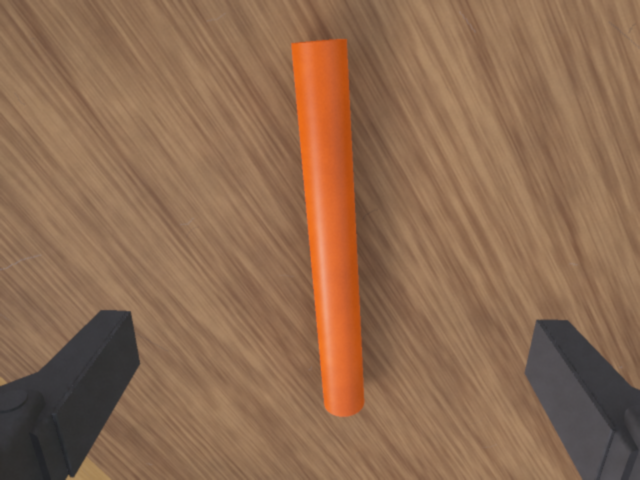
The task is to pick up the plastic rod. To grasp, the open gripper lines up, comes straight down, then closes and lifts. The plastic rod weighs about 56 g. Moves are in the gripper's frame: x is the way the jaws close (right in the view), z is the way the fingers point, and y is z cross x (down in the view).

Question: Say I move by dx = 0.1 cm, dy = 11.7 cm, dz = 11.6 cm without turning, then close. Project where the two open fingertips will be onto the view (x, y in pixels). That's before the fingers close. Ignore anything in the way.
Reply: [251, 392] and [411, 396]

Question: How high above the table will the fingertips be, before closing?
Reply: 0.6 cm

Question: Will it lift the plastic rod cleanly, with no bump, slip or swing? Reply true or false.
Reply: true

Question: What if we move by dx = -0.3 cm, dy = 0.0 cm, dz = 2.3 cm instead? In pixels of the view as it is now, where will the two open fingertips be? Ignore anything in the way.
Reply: [158, 286] and [487, 293]

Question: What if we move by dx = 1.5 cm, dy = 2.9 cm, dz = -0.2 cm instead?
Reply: [212, 443] and [574, 453]

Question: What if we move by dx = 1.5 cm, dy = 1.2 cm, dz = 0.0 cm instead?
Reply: [207, 383] and [585, 393]

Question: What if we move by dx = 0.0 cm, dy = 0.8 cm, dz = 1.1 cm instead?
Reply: [157, 337] and [507, 345]

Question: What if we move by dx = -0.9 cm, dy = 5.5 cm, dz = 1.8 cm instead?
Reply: [157, 452] and [444, 461]

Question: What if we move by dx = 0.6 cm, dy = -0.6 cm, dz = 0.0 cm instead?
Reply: [159, 313] and [563, 322]
